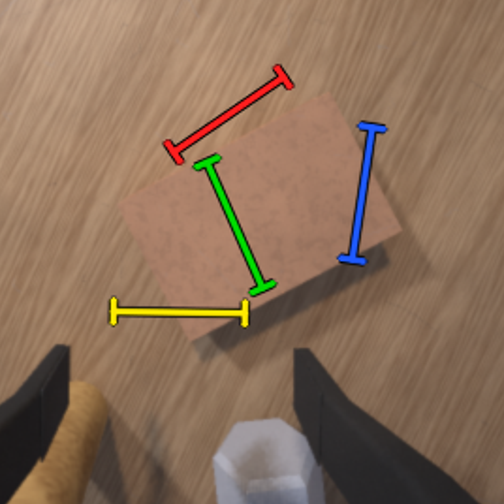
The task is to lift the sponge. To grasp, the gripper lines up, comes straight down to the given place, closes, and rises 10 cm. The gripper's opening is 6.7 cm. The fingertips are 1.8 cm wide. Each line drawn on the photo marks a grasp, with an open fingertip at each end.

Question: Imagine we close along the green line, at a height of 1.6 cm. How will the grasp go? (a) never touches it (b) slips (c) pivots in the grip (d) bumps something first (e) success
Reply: d
